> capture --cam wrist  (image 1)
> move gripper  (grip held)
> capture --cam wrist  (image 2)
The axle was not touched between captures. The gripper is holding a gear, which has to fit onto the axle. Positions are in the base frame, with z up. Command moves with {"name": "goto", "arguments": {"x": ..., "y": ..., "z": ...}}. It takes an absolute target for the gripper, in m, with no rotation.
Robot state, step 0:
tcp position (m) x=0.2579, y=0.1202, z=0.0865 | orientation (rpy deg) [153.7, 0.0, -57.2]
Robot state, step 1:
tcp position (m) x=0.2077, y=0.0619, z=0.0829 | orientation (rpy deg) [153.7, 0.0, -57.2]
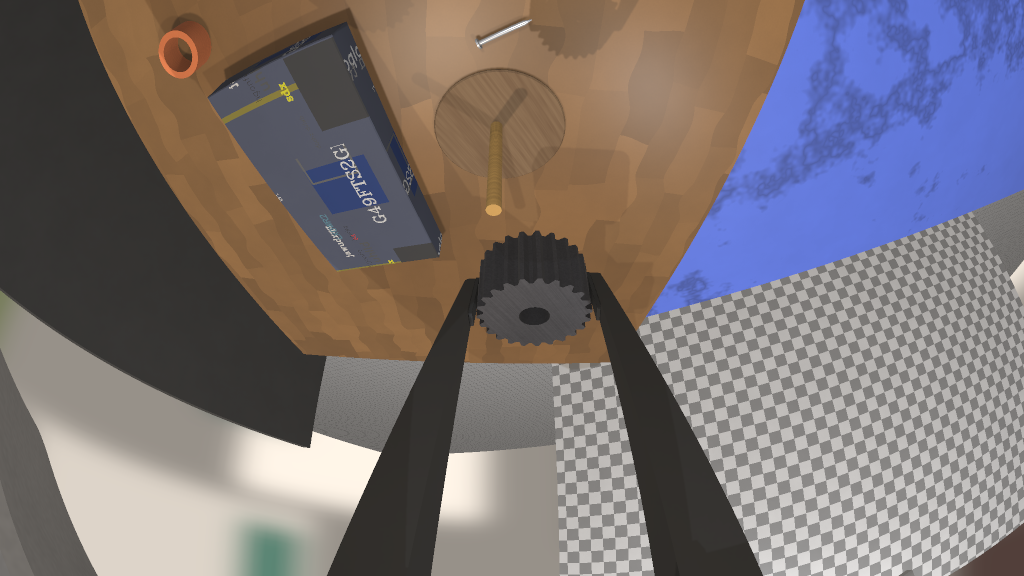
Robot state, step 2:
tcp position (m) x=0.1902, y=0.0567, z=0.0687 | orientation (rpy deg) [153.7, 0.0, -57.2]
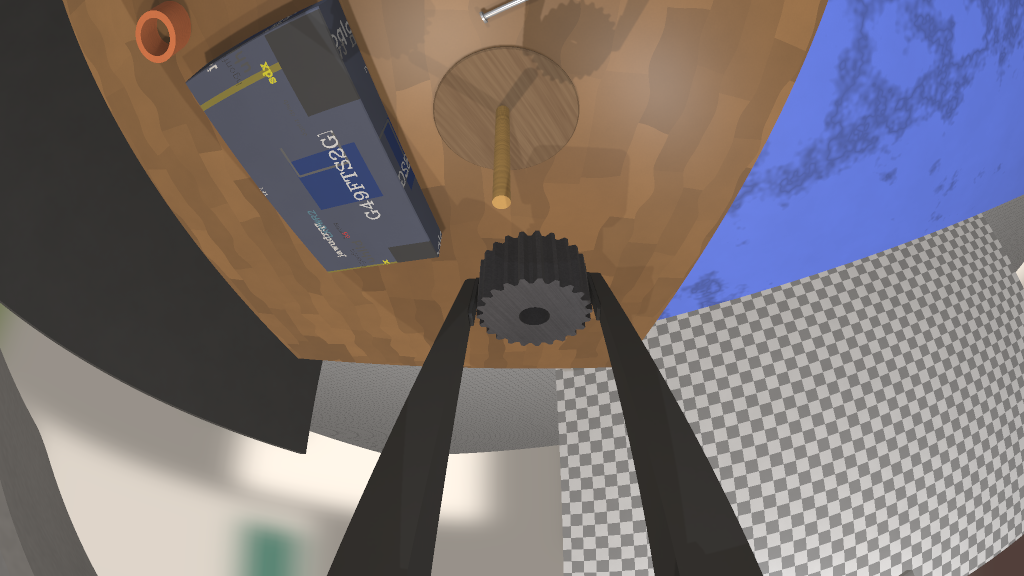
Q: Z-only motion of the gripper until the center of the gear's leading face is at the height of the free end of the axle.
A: {"name": "goto", "arguments": {"x": 0.1902, "y": 0.0567, "z": 0.0366}}
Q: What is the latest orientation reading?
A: [153.7, 0.0, -57.2]
